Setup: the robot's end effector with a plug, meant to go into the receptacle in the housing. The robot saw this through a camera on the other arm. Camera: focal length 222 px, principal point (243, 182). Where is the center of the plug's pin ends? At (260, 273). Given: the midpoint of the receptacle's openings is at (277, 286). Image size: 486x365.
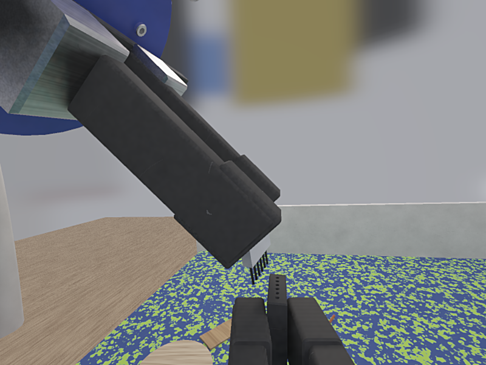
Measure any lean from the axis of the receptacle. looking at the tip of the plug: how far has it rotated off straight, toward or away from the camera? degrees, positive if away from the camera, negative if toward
+6°
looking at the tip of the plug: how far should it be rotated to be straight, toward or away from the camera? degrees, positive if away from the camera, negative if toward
-6°
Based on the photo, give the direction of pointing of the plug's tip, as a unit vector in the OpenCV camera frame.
[0.16, 0.97, 0.16]
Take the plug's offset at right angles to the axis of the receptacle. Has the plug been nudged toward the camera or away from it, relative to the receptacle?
Away from it
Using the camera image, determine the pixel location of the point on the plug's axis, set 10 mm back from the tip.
(256, 247)
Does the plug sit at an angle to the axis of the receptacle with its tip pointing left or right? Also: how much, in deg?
Right, 8°
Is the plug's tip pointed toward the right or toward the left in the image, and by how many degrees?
Toward the right, 8°
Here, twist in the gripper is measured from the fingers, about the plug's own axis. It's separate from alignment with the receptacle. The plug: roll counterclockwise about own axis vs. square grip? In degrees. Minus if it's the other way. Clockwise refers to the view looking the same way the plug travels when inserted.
-19
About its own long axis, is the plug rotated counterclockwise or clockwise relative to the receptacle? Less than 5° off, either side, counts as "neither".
Clockwise
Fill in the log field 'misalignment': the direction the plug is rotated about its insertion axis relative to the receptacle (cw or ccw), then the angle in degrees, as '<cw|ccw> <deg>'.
cw 19
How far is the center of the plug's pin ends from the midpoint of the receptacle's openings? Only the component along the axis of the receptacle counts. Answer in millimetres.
3 mm
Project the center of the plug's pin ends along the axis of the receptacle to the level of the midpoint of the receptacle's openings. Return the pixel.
(260, 280)
